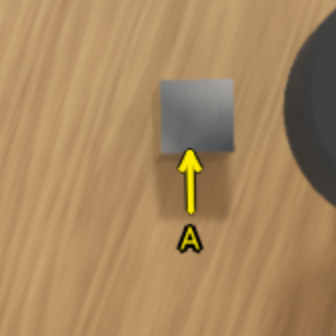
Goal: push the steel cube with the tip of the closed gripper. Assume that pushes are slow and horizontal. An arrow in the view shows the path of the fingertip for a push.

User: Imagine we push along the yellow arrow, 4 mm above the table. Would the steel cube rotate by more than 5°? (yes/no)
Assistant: no
